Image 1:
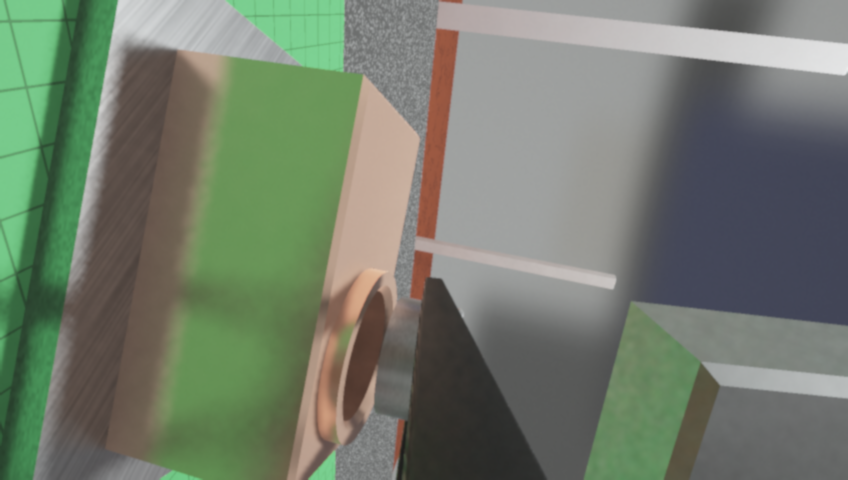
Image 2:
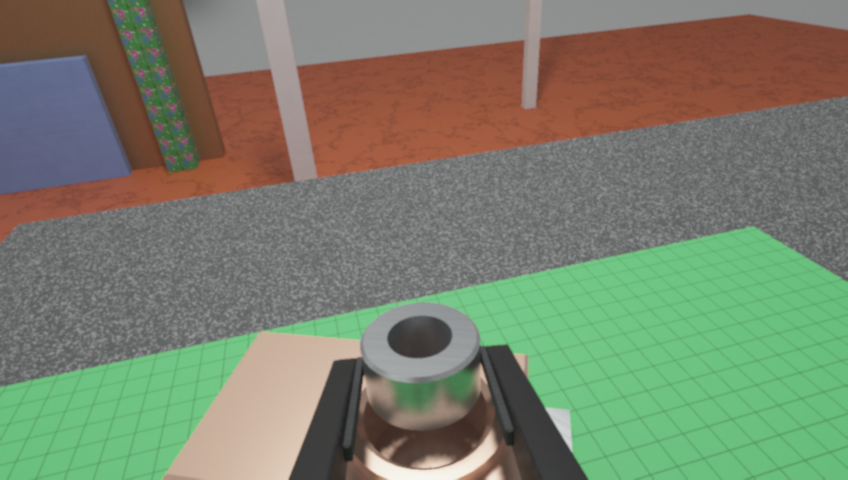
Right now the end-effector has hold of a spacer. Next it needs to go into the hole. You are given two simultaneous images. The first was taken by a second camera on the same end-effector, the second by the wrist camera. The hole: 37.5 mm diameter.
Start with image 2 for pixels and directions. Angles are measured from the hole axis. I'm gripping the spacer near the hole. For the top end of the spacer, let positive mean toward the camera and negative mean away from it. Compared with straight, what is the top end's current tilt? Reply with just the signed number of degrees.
-2.8

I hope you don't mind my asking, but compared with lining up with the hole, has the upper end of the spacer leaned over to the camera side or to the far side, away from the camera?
Far side

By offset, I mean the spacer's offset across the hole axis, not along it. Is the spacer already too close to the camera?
No

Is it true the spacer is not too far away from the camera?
No
